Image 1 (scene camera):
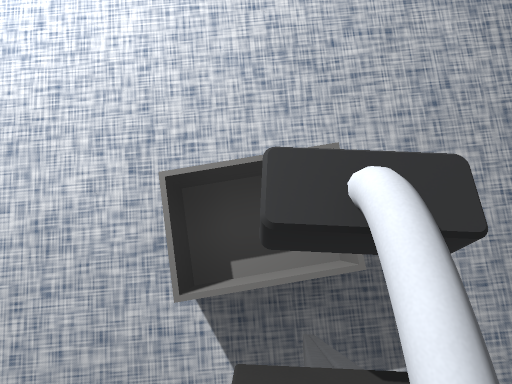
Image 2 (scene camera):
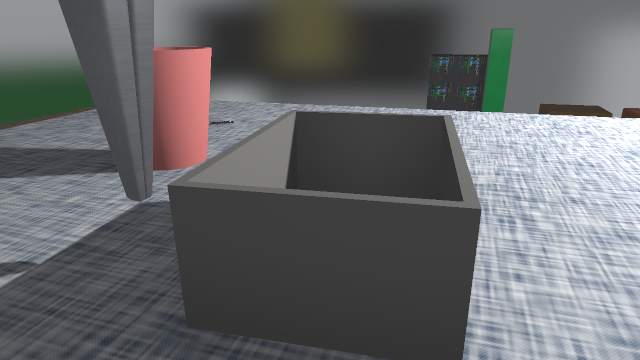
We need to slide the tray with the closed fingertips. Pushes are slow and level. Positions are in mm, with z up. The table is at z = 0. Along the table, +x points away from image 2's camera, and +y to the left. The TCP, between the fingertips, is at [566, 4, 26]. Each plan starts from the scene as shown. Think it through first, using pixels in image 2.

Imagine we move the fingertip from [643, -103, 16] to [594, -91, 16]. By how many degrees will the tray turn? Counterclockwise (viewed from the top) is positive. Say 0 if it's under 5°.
Center of mass: [348, 210]
Path: [367, 164] to [355, 194]
Looking along the push, its line passes 1 mm right of the center of mass.
That leaves almost no lever to turn it.
Answer: 0

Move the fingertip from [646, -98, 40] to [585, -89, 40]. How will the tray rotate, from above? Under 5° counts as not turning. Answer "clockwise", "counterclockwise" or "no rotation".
Center of mass: [348, 210]
Path: [360, 124] to [353, 152]
The line of the push goes through the center of mass.
That leaves almost no lever to turn it.
Answer: no rotation

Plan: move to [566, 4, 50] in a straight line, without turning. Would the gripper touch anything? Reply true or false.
Path of the gripper's tip: [140, 198] to [131, 143]
Height above the table: 26 mm to 50 mm
Nothing is in the way.
Answer: false

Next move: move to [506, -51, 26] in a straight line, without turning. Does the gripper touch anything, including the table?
Path of the gripper's tip: [140, 198] to [242, 270]
Height above the table: 26 mm to 26 mm
After 45 mm, a finger hits the tray at [204, 163].
Answer: Yes
